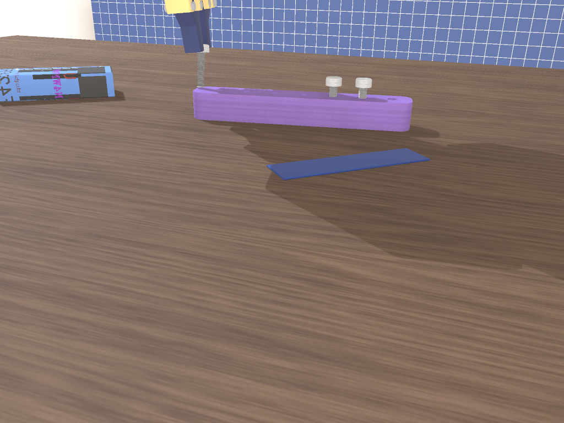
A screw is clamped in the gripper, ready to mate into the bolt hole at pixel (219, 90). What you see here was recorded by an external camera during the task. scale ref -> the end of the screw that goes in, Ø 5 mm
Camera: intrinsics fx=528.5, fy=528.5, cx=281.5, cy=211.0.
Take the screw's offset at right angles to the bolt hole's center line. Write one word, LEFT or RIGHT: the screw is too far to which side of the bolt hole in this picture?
LEFT
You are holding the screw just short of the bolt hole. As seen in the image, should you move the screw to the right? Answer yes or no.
Yes
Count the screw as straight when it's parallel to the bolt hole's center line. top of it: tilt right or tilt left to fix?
left
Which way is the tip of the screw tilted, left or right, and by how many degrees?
Left, 3 degrees
